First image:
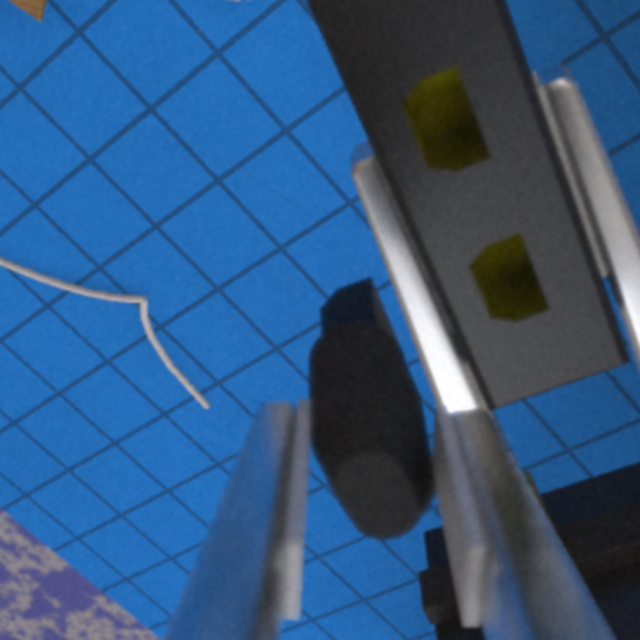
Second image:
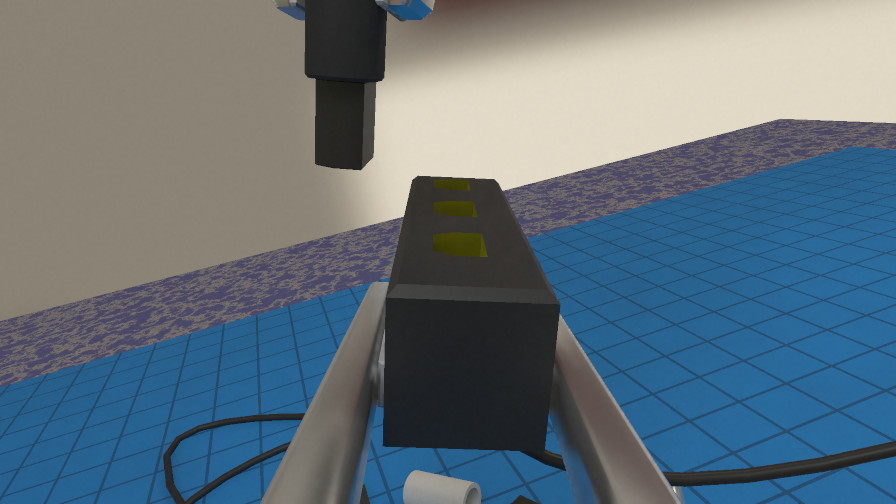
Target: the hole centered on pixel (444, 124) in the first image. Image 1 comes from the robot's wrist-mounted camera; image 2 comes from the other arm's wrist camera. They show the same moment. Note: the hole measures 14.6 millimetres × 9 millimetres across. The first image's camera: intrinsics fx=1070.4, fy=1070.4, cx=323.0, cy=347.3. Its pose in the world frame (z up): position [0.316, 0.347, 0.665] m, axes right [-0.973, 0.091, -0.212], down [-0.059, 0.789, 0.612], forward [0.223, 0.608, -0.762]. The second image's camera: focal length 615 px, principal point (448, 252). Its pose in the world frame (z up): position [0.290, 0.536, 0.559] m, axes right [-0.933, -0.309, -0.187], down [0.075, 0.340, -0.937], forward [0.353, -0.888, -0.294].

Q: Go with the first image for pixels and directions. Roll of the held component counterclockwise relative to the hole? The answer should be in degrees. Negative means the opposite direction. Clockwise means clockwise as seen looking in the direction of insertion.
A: -2.3
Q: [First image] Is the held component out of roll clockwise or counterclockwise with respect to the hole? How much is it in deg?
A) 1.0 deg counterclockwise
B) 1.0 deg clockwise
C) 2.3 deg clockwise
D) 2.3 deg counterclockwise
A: C
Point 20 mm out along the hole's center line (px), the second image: (459, 113)
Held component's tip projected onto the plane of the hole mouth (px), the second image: (344, 225)
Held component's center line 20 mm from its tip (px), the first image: (368, 407)
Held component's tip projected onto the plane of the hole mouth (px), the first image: (358, 284)
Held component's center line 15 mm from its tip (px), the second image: (346, 76)
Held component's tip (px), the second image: (344, 162)
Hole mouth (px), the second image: (454, 208)
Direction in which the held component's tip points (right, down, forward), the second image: [-0.07, 0.95, 0.30]
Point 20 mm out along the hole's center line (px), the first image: (459, 184)
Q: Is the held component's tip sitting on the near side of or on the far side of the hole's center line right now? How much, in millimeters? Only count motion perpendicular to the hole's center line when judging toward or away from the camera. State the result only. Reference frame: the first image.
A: 23.4 mm to the far side
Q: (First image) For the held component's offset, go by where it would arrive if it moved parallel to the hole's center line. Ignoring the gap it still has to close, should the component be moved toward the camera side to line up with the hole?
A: Yes
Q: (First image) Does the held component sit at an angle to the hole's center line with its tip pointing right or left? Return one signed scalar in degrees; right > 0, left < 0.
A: -1.4
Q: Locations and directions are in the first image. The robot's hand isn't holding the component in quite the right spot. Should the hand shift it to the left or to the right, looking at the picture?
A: It should shift it to the right.
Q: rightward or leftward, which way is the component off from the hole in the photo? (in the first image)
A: leftward
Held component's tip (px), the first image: (360, 325)
